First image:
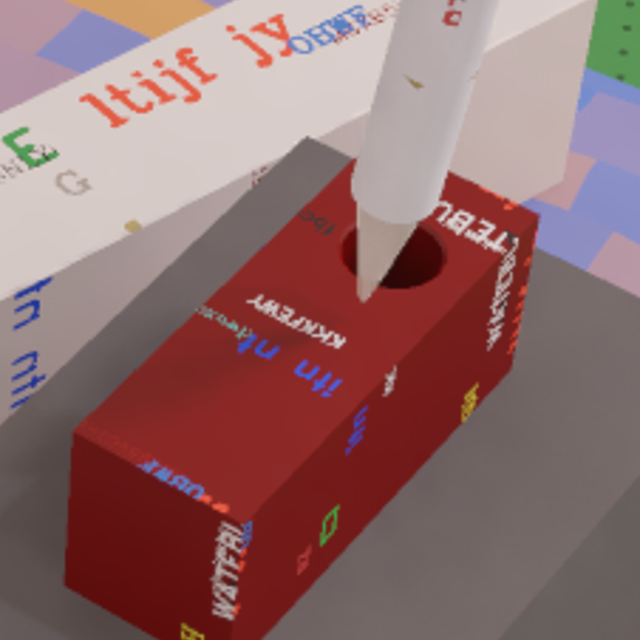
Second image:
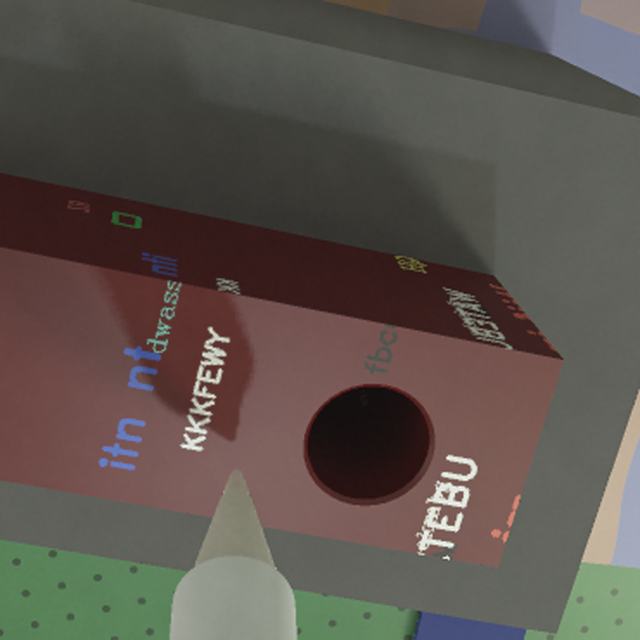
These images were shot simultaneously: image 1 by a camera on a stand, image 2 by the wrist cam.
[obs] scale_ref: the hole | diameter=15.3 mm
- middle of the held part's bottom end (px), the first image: (363, 298)
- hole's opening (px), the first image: (392, 251)
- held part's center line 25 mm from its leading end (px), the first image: (396, 184)
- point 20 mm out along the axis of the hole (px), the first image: (407, 149)
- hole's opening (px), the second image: (369, 445)
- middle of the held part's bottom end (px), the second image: (236, 473)
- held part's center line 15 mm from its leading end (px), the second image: (234, 552)
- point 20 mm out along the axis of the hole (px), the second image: (399, 527)
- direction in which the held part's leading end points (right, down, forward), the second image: [0.00, -0.38, 0.92]
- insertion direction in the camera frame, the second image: [-0.07, -0.27, 0.96]
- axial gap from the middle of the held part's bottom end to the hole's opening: 0.0050 m
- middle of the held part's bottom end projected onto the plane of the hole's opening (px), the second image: (234, 454)
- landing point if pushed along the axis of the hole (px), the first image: (359, 323)
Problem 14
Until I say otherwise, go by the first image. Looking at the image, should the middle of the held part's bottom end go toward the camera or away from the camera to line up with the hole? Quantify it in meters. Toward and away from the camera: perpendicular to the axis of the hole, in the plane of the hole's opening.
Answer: away, 0.0164 m
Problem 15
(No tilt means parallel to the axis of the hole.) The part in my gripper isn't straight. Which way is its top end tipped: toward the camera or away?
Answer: Toward the camera.
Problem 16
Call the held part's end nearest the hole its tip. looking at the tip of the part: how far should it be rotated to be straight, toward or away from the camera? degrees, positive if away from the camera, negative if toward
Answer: -5.7°
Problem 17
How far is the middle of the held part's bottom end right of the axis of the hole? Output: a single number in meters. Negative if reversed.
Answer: -0.0033
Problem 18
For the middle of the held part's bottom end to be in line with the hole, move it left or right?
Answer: right
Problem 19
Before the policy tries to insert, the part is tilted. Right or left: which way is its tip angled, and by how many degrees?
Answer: Left, 5.4 degrees
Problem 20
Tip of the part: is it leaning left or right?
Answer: Left.
